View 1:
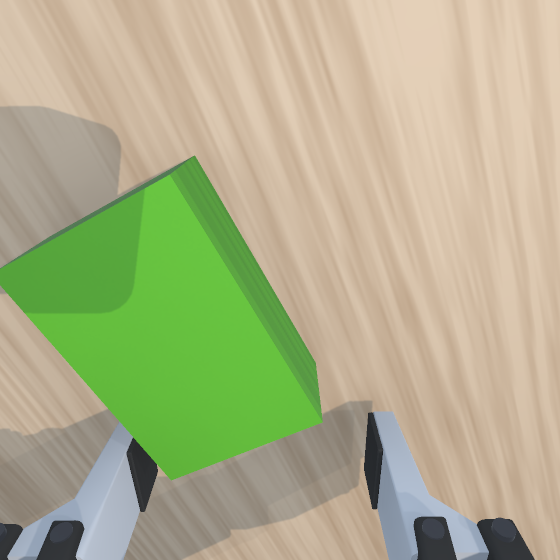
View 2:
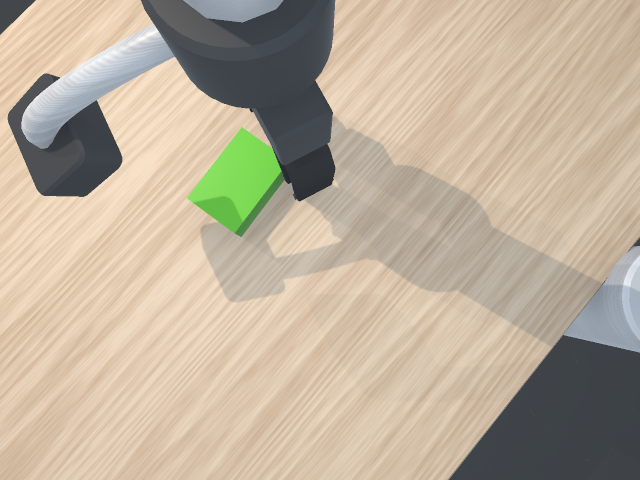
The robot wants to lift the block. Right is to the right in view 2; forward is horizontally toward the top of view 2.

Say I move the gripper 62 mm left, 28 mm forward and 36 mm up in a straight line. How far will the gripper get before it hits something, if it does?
About 7 mm
